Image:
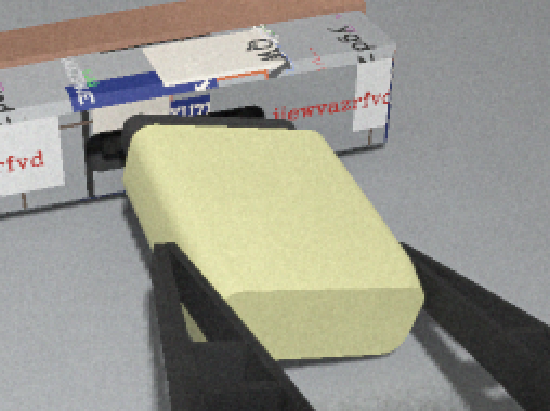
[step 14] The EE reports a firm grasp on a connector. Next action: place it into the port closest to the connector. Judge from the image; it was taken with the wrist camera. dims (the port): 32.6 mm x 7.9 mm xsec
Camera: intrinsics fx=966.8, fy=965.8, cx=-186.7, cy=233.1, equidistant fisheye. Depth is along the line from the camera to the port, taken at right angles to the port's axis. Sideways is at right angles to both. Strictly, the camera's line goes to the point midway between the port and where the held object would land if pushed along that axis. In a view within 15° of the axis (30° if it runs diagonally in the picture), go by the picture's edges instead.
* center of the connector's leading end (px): x=209, y=134
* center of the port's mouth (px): x=177, y=138
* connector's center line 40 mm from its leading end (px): x=299, y=289
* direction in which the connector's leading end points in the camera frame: [0.00, -0.61, 0.79]
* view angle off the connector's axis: 38 deg
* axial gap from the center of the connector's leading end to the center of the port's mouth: 1.6 mm
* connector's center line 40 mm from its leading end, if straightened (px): x=300, y=285
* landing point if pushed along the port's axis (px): x=206, y=129
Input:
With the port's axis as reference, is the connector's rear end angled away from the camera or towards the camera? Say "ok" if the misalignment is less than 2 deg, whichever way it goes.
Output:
ok
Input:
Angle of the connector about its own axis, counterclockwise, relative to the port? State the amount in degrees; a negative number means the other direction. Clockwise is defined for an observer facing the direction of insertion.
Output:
-13
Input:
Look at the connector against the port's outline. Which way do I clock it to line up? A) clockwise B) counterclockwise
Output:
B
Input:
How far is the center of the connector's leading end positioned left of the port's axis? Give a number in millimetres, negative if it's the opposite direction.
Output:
-5.1
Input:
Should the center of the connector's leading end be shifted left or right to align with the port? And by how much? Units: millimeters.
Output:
left, 5.1 mm
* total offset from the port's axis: 5.3 mm
